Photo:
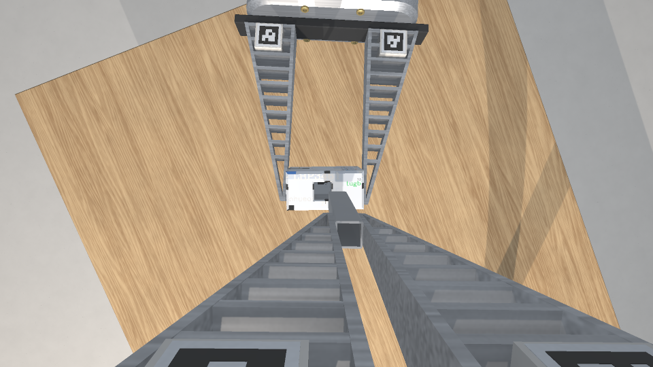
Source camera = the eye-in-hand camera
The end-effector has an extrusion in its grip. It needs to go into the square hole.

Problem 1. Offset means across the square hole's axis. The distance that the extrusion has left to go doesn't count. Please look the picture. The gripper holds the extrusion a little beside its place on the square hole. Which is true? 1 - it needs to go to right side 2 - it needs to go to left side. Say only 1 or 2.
2
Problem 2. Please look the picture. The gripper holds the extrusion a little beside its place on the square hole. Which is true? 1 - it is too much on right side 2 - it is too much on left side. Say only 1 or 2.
1
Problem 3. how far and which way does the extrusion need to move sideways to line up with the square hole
7.9 mm left
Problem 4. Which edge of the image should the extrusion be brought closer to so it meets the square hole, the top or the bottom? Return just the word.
top
